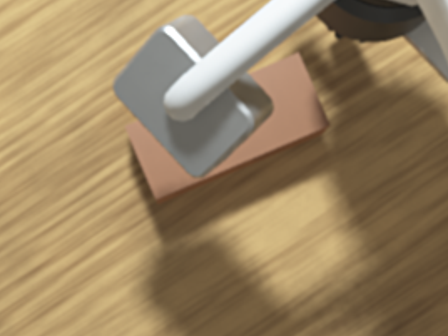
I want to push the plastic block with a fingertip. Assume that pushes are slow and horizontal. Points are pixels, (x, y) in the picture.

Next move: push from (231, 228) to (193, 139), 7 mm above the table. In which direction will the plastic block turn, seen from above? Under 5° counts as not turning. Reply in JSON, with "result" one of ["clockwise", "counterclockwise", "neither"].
{"result": "clockwise"}

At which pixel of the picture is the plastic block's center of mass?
(226, 130)
